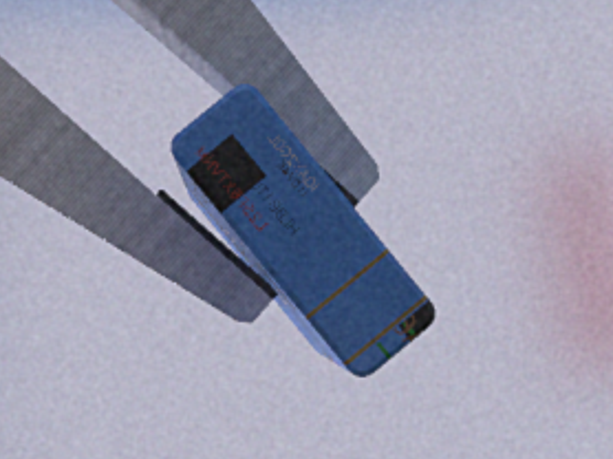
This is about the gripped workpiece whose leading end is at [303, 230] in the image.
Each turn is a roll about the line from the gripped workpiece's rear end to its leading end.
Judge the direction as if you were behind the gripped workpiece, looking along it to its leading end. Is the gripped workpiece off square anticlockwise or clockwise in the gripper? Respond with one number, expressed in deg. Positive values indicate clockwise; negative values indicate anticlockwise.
-9
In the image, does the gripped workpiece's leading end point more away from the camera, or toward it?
toward
